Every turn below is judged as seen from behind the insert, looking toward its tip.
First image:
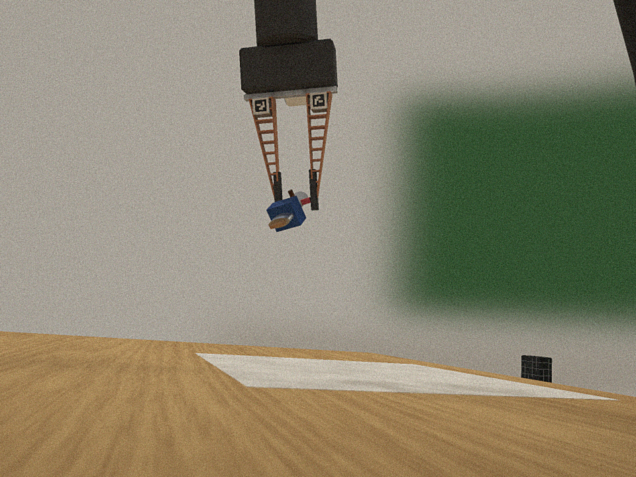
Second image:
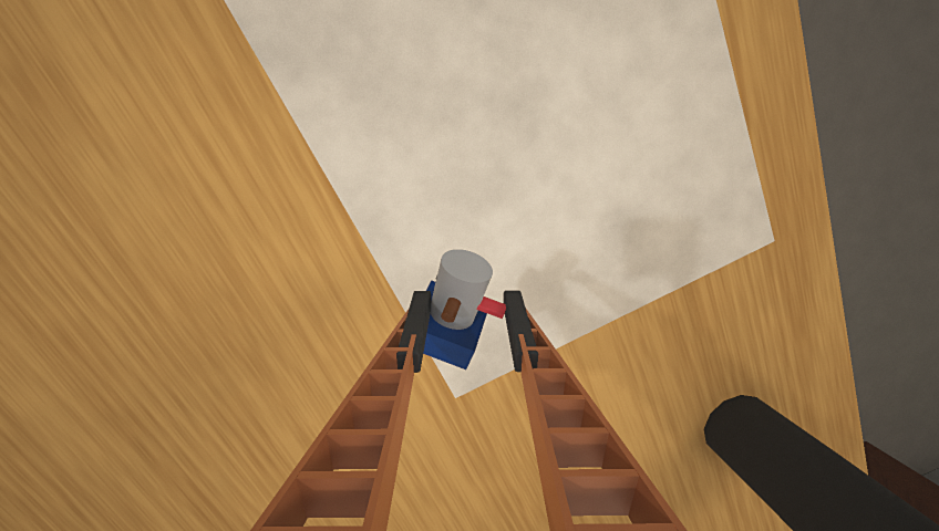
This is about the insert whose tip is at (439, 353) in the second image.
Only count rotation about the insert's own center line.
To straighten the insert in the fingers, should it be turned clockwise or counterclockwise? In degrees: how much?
17° counterclockwise
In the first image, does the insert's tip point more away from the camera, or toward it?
Toward
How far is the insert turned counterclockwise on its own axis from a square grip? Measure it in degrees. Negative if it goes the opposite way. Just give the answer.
-17
